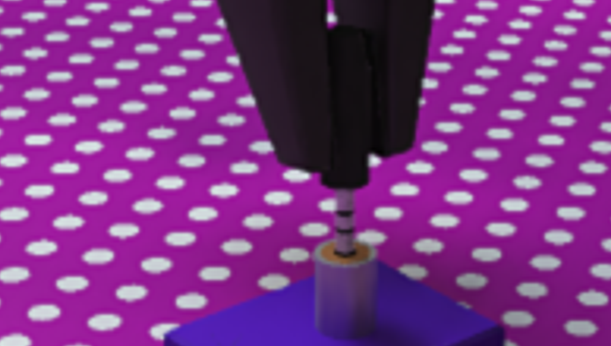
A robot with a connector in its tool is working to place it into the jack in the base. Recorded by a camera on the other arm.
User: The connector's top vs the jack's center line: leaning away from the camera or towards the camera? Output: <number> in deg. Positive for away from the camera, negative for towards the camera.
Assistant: 0

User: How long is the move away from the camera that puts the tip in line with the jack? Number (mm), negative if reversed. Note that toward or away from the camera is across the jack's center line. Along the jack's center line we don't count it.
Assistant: 0

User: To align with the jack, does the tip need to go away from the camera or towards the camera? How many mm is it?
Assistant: 0 mm
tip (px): (345, 250)
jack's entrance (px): (345, 252)
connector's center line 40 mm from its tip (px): (343, 39)
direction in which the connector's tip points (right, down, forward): [-0.04, 0.86, 0.51]
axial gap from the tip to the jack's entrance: 0 mm
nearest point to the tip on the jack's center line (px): (345, 251)
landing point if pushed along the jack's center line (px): (345, 251)
